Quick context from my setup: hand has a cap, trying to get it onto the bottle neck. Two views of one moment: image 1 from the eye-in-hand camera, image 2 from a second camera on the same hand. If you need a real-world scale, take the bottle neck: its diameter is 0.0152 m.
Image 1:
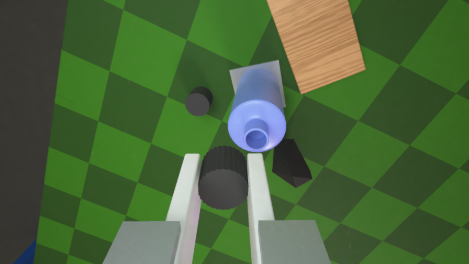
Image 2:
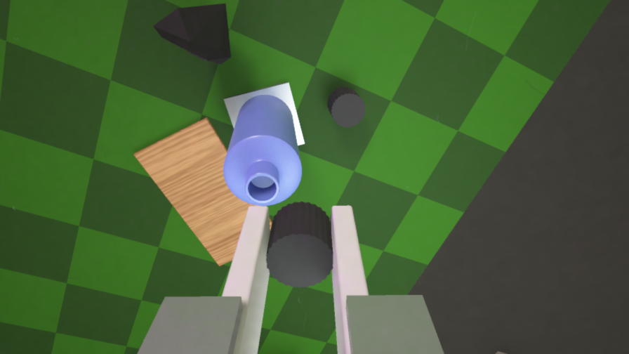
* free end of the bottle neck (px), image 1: [256, 139]
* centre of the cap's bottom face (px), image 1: [224, 165]
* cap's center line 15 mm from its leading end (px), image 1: [223, 183]
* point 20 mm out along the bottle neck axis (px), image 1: [255, 158]
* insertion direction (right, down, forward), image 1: [0.09, -0.45, 0.89]
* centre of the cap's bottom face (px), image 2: [301, 227]
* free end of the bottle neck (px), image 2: [262, 188]
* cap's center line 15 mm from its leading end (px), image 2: [300, 252]
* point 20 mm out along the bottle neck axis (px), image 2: [261, 212]
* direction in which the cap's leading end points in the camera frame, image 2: [-0.01, -0.45, 0.90]
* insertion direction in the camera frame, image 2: [-0.10, -0.44, 0.89]
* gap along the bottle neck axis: 29.9 mm
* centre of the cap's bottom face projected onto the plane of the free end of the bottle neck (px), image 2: [296, 189]
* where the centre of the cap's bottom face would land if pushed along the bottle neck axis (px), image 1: [230, 136]
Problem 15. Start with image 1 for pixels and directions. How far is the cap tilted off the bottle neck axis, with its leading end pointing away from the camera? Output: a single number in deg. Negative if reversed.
1
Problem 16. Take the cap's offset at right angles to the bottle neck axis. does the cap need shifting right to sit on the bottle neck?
yes
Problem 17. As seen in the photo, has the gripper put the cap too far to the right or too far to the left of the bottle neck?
It has put it too far to the left.
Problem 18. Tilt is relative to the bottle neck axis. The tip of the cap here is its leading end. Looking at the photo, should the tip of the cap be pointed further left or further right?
It should be pointed further right.
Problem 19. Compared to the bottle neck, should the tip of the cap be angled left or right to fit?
Right.
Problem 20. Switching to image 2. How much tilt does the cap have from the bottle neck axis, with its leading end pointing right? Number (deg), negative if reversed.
6
